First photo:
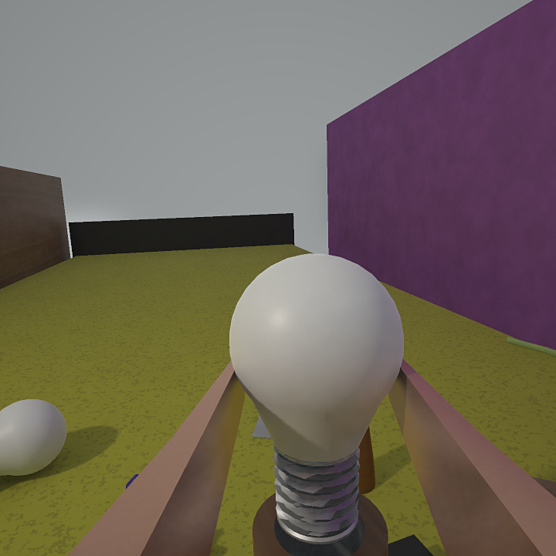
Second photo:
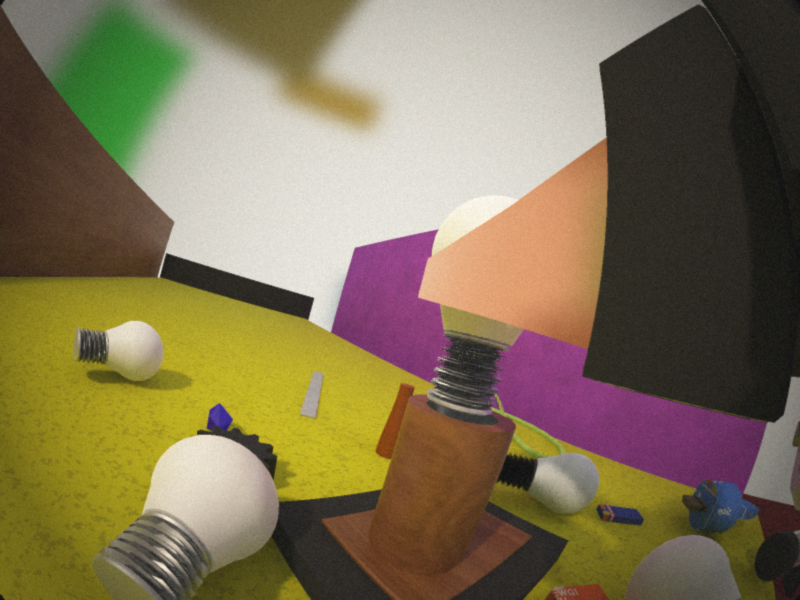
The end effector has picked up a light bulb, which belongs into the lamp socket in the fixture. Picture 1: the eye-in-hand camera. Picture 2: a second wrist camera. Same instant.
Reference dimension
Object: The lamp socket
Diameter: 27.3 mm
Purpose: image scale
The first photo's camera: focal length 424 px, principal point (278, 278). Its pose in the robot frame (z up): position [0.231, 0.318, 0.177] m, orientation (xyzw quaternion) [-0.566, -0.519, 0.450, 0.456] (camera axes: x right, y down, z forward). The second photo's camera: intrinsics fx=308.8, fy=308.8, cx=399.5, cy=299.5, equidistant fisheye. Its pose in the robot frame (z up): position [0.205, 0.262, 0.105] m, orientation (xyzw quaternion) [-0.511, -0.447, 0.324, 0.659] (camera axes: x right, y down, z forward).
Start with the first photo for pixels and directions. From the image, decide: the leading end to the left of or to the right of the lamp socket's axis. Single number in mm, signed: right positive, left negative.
-0.5

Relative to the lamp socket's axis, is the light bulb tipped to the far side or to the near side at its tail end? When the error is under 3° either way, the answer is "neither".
neither

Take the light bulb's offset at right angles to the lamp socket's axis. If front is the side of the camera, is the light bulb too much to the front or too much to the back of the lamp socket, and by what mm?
Too much to the back, 2.8 mm.

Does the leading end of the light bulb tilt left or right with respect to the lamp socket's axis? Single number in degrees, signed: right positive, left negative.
0

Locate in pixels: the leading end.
(317, 514)

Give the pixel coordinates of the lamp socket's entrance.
(319, 525)

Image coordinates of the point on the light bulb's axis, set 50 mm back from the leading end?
(315, 359)

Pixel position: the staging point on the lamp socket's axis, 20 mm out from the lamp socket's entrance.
(317, 465)

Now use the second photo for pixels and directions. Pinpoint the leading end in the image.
(459, 405)

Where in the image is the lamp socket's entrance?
(462, 411)

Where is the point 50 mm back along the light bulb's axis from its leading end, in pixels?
(492, 275)

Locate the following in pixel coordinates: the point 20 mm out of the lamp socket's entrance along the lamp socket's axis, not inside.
(478, 358)

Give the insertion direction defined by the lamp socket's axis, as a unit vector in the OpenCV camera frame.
[-0.26, 0.96, -0.08]

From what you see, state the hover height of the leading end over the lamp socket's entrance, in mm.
1.3 mm

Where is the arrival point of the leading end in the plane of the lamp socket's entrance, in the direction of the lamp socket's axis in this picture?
(458, 409)

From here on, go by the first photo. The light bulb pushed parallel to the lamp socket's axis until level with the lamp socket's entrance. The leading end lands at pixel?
(317, 518)

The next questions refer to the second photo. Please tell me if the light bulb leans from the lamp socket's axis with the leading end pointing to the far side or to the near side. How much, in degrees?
near side, 1°

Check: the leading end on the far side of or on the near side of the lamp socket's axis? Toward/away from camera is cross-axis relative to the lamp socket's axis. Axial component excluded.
far side

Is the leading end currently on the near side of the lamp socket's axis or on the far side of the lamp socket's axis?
far side
